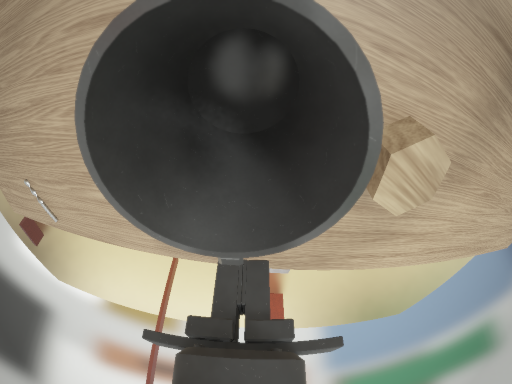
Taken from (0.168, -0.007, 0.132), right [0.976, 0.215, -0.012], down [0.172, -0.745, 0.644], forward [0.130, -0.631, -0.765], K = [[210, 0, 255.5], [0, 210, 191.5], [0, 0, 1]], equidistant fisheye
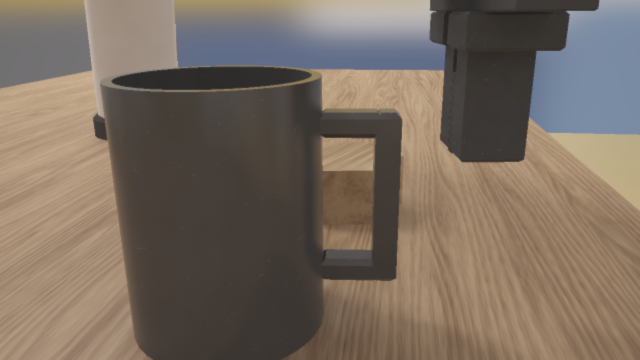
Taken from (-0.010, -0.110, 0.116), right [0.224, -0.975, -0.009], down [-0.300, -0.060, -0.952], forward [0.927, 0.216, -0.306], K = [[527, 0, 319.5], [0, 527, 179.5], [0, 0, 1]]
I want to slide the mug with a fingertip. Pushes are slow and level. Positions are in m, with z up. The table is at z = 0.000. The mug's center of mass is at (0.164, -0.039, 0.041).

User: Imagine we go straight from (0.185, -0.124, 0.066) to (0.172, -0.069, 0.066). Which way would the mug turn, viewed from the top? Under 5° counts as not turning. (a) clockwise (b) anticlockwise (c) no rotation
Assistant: c
